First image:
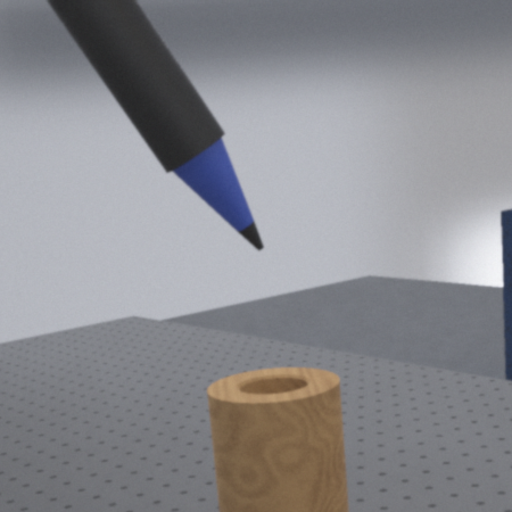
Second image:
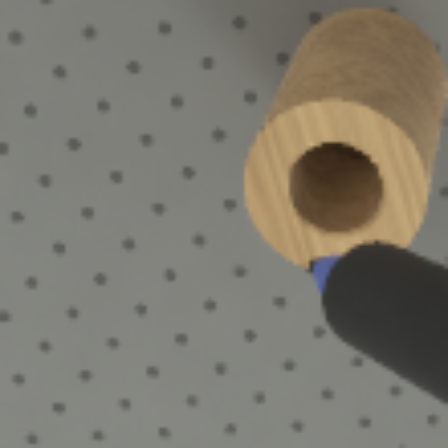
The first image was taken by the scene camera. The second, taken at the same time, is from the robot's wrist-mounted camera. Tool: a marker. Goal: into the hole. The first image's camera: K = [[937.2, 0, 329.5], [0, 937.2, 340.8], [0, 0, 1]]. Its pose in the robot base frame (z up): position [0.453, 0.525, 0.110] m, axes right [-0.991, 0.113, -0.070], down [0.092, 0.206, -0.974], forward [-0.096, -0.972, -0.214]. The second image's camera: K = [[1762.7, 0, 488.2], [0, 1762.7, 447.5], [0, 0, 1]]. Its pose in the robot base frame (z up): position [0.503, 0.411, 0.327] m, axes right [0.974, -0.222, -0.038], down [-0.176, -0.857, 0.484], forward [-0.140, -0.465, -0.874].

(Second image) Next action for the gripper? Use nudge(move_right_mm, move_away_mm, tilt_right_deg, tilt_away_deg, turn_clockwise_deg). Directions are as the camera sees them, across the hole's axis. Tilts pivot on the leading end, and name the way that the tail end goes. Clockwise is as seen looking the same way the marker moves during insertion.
nudge(-0.2, 0.0, -22, 21, 0)

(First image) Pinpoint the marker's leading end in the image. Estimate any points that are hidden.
[261, 248]

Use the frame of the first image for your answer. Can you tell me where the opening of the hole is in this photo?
[273, 384]

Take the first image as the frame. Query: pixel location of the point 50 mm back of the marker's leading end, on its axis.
[124, 48]

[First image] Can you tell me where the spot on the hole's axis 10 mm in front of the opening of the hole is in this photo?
[269, 341]

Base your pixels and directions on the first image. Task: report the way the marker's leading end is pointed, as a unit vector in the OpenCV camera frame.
[0.53, 0.79, 0.31]

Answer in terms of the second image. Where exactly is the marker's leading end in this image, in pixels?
[313, 264]

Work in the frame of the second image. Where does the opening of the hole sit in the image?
[335, 189]

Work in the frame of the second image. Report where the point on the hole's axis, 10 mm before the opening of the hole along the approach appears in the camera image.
[328, 211]

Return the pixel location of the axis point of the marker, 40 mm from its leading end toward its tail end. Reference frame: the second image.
[417, 318]

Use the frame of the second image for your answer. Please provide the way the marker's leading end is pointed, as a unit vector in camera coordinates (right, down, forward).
[-0.42, -0.27, 0.87]

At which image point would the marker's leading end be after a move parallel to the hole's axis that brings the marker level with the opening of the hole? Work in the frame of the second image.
[336, 190]

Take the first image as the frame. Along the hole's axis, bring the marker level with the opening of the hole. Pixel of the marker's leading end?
[272, 384]

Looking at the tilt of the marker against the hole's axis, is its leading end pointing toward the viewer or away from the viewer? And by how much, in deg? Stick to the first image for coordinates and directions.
Away, 6 degrees

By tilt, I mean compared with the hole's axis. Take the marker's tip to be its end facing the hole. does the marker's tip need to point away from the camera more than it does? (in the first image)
no

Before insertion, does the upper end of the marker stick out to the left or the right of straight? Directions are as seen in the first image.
left

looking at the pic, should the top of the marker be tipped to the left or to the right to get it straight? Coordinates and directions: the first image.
right
